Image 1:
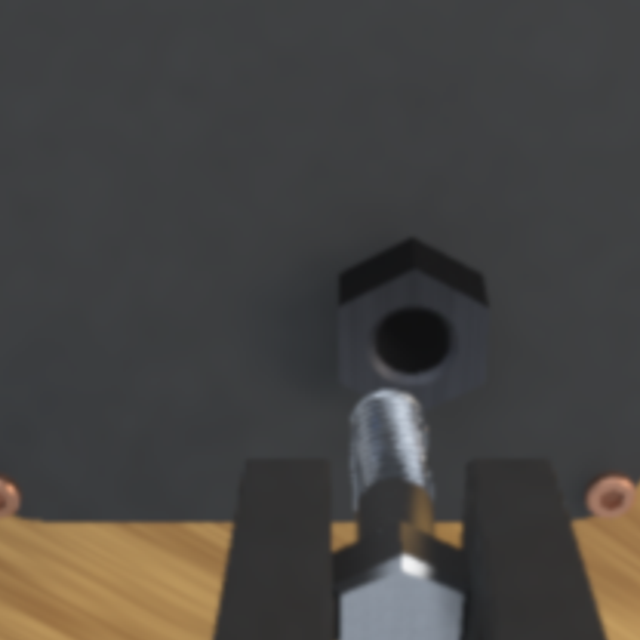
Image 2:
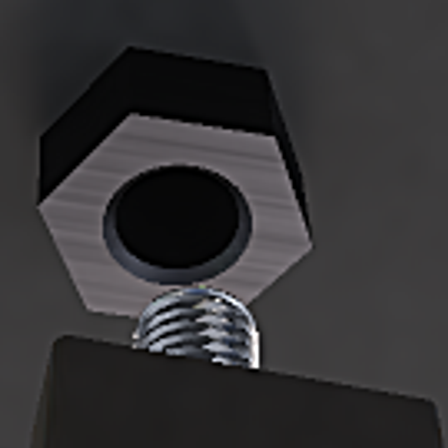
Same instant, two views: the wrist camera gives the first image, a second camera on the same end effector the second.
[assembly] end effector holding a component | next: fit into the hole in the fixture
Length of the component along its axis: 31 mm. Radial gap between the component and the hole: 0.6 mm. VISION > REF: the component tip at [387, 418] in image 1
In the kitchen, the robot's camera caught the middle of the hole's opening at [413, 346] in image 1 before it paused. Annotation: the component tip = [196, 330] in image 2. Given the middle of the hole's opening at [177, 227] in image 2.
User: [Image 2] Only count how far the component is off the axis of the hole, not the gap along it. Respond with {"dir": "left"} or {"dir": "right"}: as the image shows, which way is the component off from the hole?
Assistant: {"dir": "right"}

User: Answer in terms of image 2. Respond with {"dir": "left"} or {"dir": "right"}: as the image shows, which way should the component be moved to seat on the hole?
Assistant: {"dir": "left"}

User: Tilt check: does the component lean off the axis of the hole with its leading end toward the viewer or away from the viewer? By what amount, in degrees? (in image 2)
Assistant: Toward, 0.1°

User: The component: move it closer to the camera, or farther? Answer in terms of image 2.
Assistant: Farther

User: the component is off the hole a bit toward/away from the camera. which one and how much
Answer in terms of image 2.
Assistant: toward, 3.2 mm
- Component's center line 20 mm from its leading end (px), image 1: [396, 542]
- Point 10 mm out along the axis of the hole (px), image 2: [183, 315]
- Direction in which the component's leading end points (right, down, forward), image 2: [0.01, -0.70, 0.71]
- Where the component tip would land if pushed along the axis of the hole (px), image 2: [186, 189]
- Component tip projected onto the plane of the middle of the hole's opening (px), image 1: [384, 346]

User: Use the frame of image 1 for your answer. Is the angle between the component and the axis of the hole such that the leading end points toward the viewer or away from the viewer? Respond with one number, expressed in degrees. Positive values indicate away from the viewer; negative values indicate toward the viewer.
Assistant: -3.1
